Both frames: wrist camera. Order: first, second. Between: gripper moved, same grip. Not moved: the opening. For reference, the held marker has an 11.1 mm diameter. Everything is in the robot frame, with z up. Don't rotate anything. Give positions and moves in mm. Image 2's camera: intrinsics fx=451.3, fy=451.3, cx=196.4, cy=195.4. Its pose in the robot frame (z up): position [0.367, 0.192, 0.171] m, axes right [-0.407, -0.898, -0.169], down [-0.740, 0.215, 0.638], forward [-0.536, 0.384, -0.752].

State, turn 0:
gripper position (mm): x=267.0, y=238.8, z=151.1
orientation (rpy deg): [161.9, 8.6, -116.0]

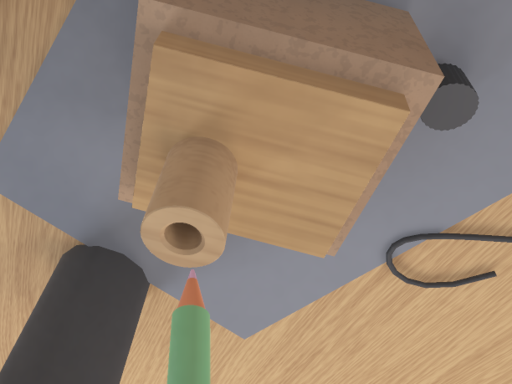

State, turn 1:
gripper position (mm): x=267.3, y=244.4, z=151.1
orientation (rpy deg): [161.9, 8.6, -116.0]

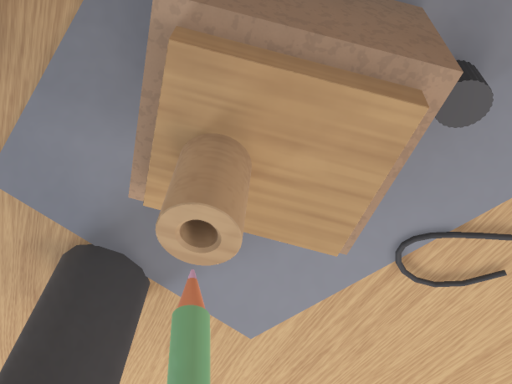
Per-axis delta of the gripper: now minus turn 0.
x=0.3, y=5.6, z=0.0
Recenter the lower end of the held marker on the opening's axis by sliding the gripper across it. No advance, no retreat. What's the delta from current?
x=7.6, y=-4.1, z=0.0
